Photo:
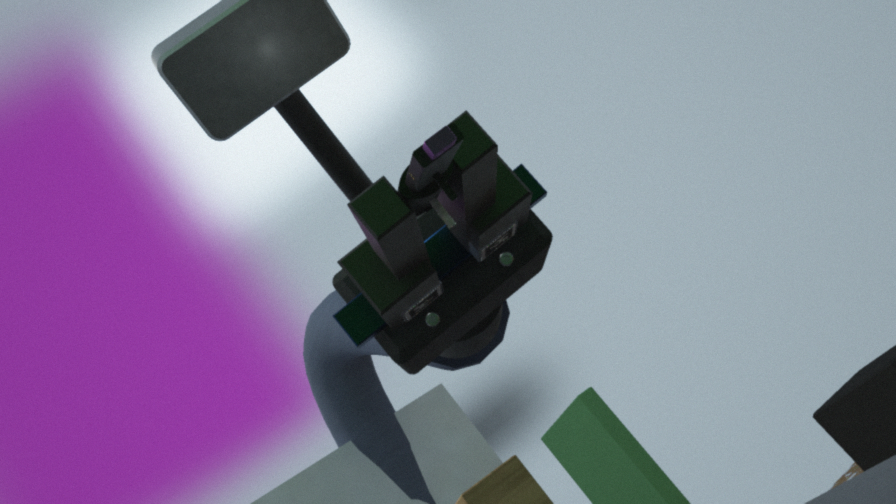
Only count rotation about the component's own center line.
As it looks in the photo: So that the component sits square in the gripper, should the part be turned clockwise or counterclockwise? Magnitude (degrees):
Counterclockwise, 1.5°
